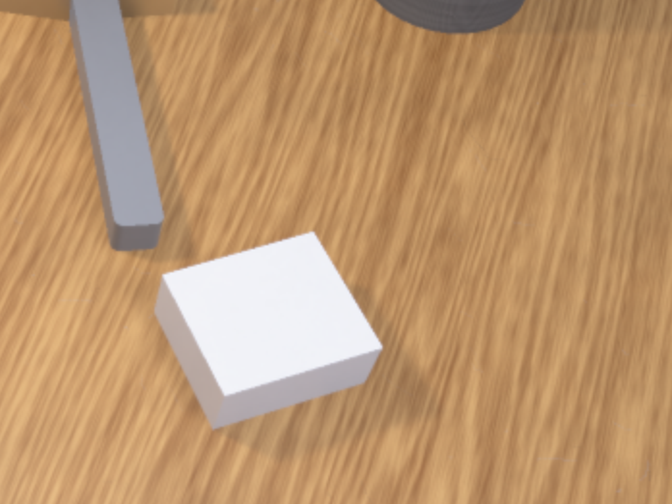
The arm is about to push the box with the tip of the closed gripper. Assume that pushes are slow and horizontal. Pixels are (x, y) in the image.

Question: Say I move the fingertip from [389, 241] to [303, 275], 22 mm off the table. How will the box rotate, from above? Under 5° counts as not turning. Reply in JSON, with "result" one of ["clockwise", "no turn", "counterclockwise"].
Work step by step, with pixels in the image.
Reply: In the image, it goes mostly left.
The center of mass is at [263, 329]. Projected to the push's height, it's at [267, 319].
The push's line passes above the center of mass.
Pushing left, above the center of mass, turns it counterclockwise.
Answer: {"result": "counterclockwise"}
